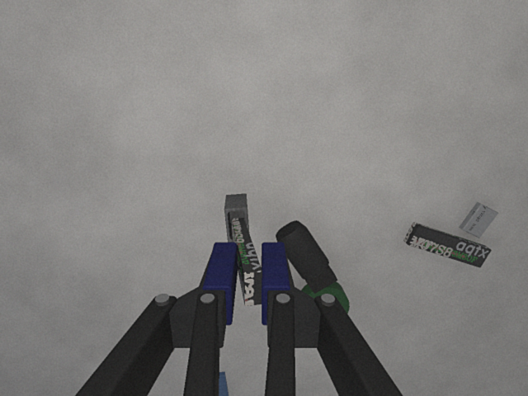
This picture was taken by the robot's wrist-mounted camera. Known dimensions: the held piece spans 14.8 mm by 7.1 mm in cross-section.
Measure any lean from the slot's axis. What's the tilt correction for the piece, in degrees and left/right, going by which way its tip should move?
6° right

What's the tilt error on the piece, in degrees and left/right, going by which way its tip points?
6° left

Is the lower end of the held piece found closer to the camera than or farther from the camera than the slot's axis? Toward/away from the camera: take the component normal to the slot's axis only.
Farther

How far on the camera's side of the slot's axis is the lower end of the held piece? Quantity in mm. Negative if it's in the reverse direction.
-1

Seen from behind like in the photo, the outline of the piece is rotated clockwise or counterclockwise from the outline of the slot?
clockwise

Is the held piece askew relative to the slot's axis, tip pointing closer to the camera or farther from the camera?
Farther

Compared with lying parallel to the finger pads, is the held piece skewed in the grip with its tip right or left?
Left

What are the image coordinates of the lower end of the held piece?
[238, 230]

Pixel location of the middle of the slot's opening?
[237, 225]

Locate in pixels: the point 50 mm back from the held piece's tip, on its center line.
[250, 278]

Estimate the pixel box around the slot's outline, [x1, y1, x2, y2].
[227, 210, 246, 239]

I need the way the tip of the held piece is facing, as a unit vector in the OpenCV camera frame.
[-0.17, -0.29, 0.94]

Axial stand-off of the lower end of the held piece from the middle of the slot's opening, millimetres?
4 mm

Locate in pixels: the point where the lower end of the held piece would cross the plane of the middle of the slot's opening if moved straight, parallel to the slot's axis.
[238, 227]
